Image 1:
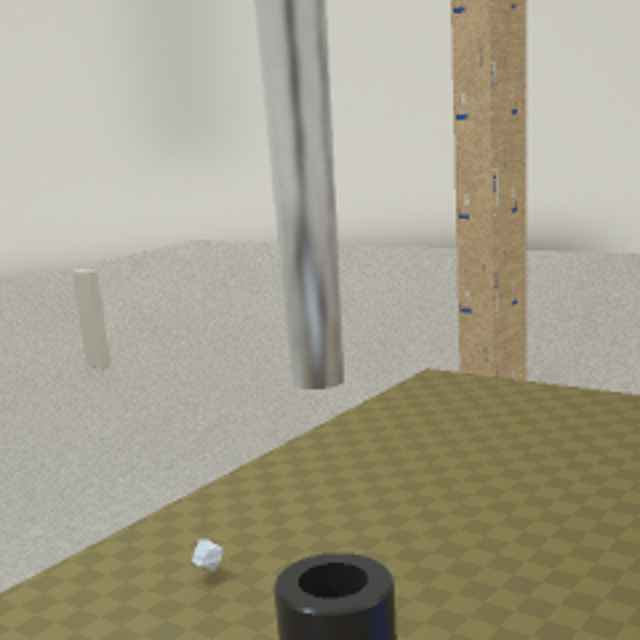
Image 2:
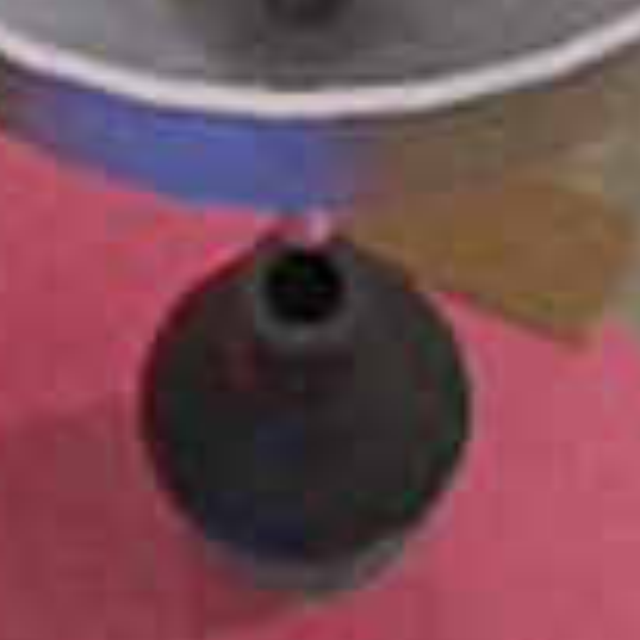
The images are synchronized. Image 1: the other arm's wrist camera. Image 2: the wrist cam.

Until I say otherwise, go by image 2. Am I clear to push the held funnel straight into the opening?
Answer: Yes. It's lined up and straight, so guide it straight in.
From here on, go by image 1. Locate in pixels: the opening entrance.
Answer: (333, 580)
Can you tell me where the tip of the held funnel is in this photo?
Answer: (318, 381)
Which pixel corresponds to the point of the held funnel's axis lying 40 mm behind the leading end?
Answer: (291, 20)
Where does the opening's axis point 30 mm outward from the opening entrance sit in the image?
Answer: (316, 354)
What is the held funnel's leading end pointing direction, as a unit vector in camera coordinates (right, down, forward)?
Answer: [0.08, 0.95, 0.31]
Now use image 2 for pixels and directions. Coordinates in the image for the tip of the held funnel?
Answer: (304, 212)
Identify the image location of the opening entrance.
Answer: (304, 286)
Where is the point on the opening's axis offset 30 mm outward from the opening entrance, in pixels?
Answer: (304, 201)
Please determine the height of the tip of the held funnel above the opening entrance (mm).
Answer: 27 mm
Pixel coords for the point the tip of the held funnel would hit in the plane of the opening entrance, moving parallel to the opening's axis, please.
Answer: (304, 286)
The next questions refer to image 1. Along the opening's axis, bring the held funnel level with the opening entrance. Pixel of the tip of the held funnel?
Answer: (333, 580)
